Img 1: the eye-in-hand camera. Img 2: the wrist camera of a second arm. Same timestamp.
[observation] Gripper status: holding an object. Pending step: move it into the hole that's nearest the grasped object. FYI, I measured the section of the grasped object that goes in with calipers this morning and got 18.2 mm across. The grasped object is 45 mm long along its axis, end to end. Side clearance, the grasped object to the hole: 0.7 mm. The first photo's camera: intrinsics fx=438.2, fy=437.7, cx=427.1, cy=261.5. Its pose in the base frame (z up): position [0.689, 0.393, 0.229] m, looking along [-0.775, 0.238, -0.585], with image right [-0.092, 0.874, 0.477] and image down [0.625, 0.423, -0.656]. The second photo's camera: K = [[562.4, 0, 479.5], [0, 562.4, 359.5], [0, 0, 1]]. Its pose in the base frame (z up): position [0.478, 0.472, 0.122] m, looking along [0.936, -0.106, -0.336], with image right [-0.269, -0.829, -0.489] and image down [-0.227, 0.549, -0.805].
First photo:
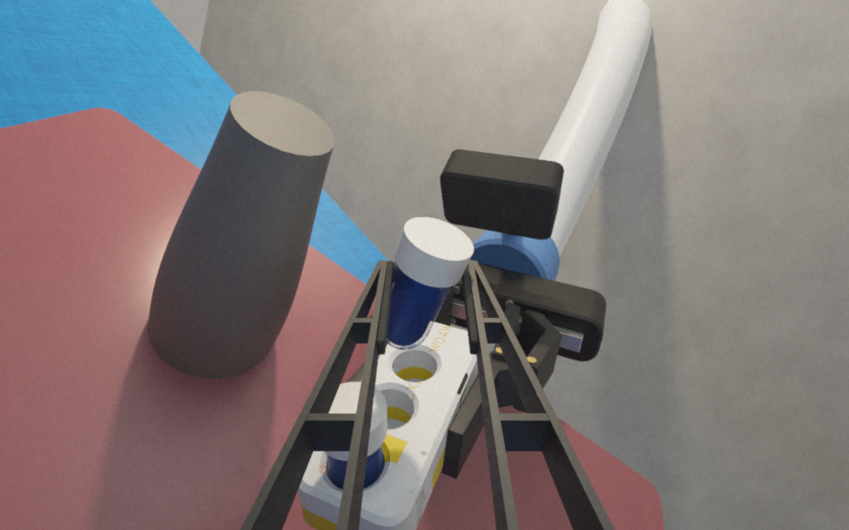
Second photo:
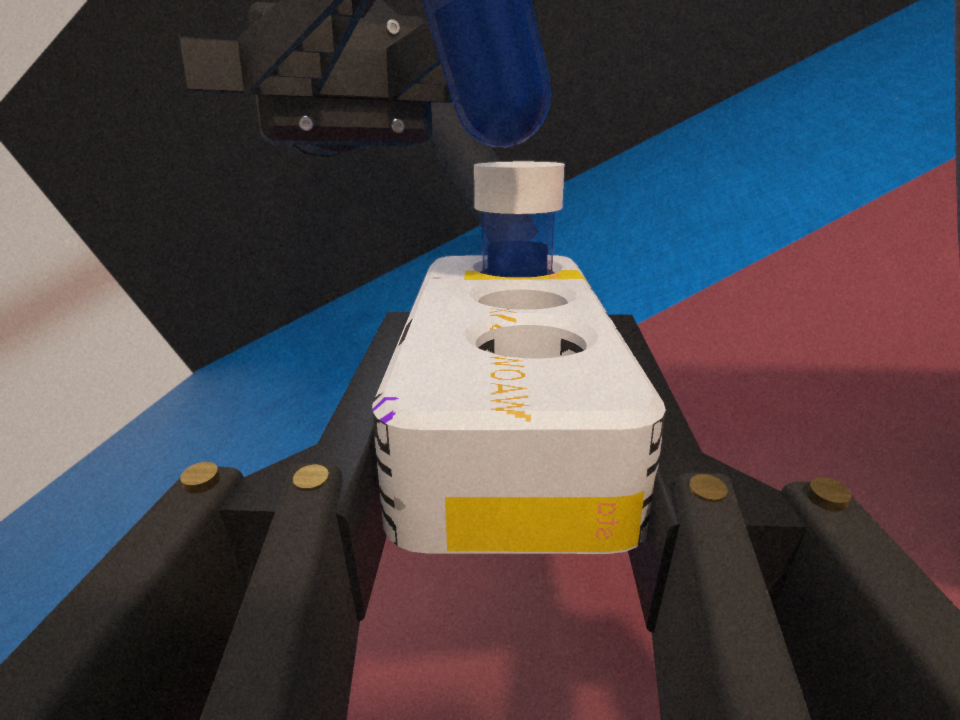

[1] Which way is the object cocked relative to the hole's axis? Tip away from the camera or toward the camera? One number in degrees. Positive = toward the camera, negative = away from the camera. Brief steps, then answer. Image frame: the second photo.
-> If it were straight, the object would be seen about 88° from end-on
It's seen about 85° from end-on
Its back end leans 88 - 85 = 3° toward the camera, so its tip points away from the camera
So: -3
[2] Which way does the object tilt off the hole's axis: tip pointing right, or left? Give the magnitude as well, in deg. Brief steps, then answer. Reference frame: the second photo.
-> Tip at [515, 144]
20 mm back along its center line: [484, 29]
If it were straight, that would be at [516, 24]
The difference has a component of 32.4 px left
At about 5.6 px/mm, that's 32.4 / 5.6 = 5.8 mm
Its back end leans asin(5.8 / 20) = 17° that way, so its tip points right
So: Right, 17°
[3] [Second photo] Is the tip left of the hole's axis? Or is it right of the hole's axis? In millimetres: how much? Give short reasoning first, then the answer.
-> Tip at [515, 144], hole at [522, 293]
Gap along the axis ≈ 30.6 mm
Pushed straight in, it lands at [513, 297]
Its miss has a component of 9.6 px left
Scale that way ≈ 4.64 px/mm
Offset = 9.6 / 4.64 = 2.1 mm
So: Left, 2.1 mm
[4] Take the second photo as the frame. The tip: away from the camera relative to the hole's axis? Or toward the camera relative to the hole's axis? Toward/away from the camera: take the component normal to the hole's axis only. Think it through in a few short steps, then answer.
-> The second photo: tip at [515, 144], hole at [522, 293]
The first photo: tip at [397, 340], hole at [388, 405]
Let g be the gap along the axis, d the offset away from the second photo's camera, and s the offset to the right in the second photo
s ≈ -2.1 mm
In the second photo it looks 28.5 mm out along the axis: 0.96 g + 0.27 d = 28.5
In the first photo it looks 21.5 mm out along the axis: 0.66 g - 0.65 d + 0.37 s = 21.5
Solving: g = 30.6 mm, d = -3.2 mm
So: Toward
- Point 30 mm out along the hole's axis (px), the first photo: [387, 345]
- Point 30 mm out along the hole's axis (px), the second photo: [525, 146]
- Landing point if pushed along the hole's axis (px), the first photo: [397, 401]
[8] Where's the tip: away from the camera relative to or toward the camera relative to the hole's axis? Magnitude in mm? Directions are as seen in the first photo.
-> Away, 1.7 mm
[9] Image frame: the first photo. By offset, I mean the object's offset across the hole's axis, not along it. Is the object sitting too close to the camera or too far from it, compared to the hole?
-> Too far
